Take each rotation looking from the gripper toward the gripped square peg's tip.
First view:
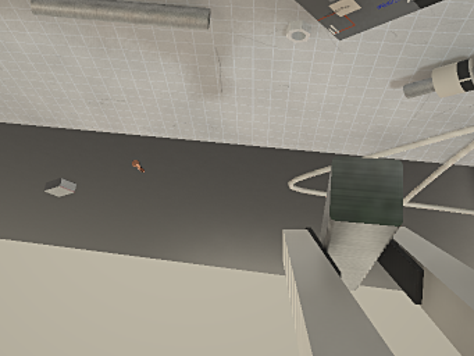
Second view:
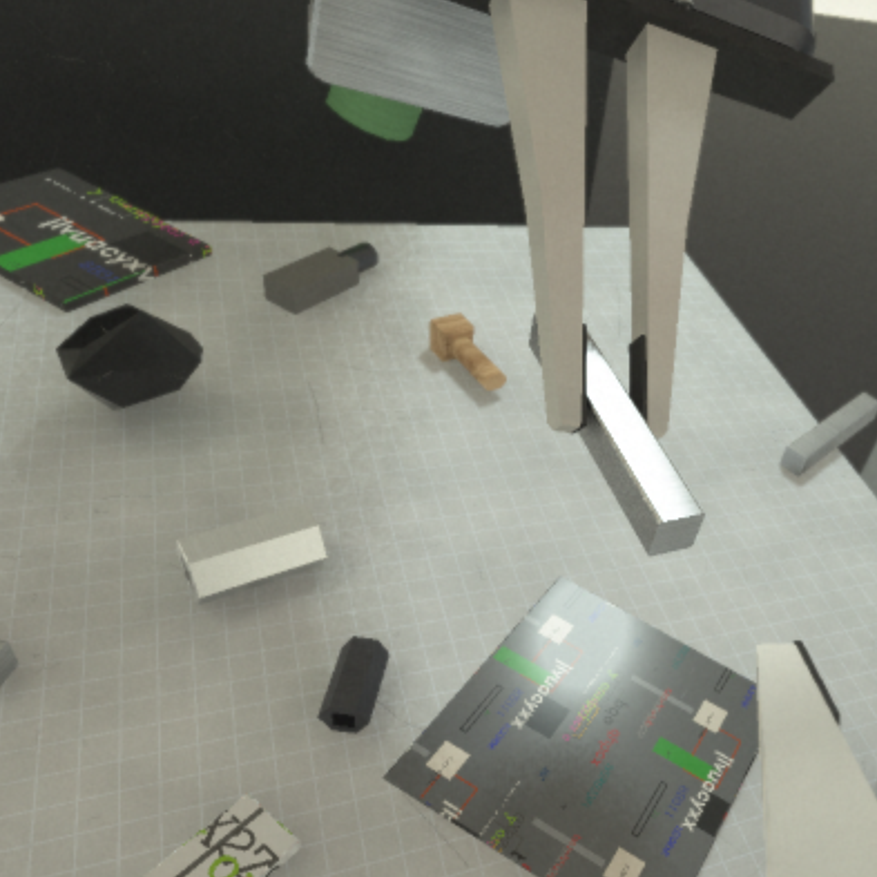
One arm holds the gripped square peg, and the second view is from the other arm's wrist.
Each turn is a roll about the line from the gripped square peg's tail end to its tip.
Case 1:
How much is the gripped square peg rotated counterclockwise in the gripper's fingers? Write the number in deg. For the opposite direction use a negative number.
-10

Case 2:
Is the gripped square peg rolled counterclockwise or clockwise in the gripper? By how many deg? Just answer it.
clockwise, 10 degrees

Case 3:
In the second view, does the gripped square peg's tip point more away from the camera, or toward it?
toward
